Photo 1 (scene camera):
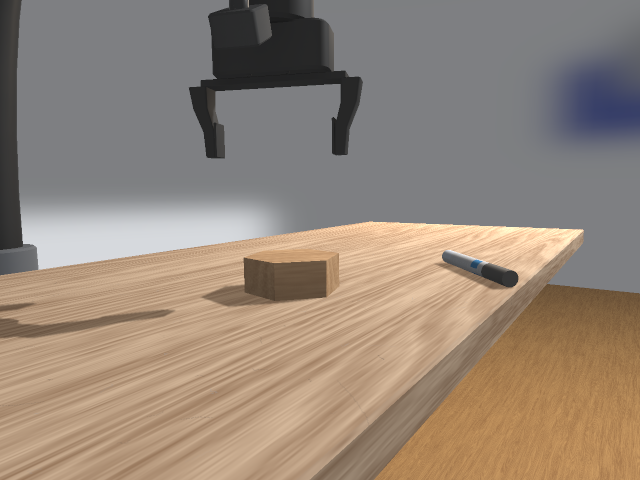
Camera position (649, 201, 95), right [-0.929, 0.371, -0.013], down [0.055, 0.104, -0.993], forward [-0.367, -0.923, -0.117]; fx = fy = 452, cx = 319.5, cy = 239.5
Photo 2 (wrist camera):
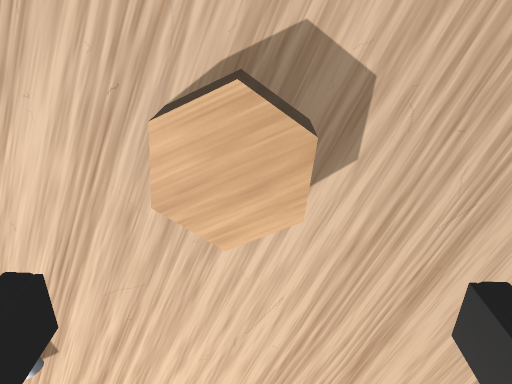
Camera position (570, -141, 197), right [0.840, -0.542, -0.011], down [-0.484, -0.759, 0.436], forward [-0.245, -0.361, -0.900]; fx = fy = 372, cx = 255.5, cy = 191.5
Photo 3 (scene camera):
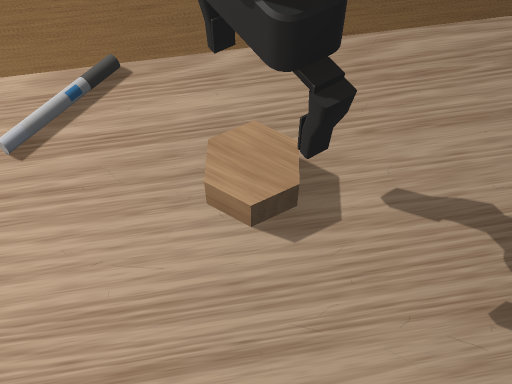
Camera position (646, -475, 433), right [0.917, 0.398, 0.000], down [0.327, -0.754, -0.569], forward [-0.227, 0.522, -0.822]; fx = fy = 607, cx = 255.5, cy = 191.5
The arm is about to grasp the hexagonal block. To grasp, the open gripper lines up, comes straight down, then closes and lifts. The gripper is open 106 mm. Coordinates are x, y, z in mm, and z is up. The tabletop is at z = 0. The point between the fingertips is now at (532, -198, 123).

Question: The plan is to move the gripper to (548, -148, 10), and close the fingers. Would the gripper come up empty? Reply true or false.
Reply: true

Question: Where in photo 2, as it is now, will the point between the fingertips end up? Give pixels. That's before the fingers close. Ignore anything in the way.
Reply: (229, 52)

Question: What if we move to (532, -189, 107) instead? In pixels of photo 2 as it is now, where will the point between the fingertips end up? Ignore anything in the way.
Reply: (238, 245)

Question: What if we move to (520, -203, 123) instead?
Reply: (228, 335)

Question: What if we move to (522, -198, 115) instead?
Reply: (226, 300)
